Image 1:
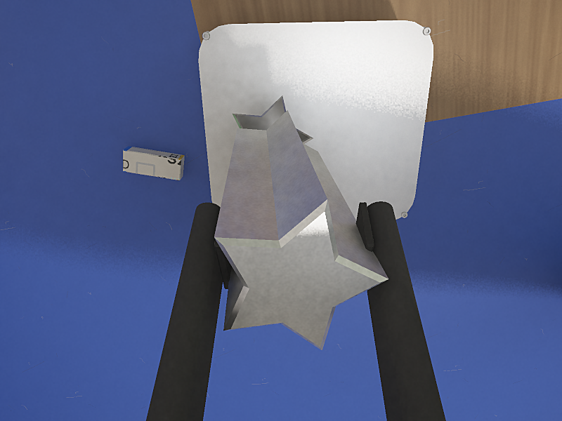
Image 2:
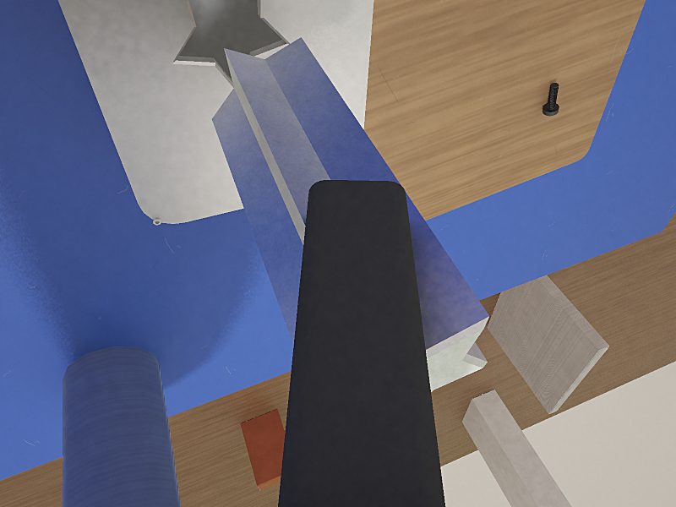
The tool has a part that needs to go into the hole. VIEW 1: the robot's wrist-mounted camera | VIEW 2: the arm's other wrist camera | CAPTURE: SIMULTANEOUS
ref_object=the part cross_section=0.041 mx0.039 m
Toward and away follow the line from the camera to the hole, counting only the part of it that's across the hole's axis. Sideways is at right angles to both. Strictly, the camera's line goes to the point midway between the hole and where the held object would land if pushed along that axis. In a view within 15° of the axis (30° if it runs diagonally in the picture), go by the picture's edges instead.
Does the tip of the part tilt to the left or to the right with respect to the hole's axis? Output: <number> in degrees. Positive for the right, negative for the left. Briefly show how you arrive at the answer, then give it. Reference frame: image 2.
Tip at (266, 90)
30 mm back along its center line: (292, 141)
If it were straight, that would be at (293, 137)
The difference has a component of 2.8 px to the left
At about 3.21 px/mm, that's 2.8 / 3.21 = 0.9 mm
Its tail end leans asin(0.9 / 30) = 2° that way, so its tip points to the right
Final answer: +2

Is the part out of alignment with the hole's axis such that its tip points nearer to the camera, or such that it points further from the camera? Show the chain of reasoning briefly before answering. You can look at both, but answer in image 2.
If it were straight, the part would be seen about 31° from end-on
It's seen about 34° from end-on
Its tail end leans 34 - 31 = 3° further from the camera, so its tip points nearer to the camera
Final answer: nearer

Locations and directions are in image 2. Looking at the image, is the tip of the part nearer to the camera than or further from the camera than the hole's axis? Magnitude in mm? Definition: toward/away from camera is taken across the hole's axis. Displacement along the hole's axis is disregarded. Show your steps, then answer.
Image 2: tip at (266, 90), hole at (231, 34)
Image 1: tip at (274, 152), hole at (269, 139)
Let g be the gap along the axis, d the offset away from image 2's camera, and s the offset to the right in image 2
s ≈ 1.1 mm
In image 2 it looks 20.5 mm out along the axis: 0.42 g + 0.91 d - 0.01 s = 20.5
In image 1 it looks 6.2 mm out along the axis: 0.22 g - 0.46 d - 0.86 s = 6.2
Solving: g = 40.5 mm, d = 3.8 mm
Final answer: further, 3.8 mm

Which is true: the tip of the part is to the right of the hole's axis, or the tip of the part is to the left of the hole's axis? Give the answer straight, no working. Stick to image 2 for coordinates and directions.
right
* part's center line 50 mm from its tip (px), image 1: (280, 187)
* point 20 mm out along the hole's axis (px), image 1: (268, 147)
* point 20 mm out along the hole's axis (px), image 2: (243, 56)
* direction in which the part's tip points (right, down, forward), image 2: [-0.35, -0.74, 0.57]
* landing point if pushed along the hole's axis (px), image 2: (238, 41)
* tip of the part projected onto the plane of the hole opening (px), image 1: (274, 134)

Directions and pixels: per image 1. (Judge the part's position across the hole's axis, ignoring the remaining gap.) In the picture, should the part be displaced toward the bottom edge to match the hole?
Yes

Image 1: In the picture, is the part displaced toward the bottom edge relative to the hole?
No
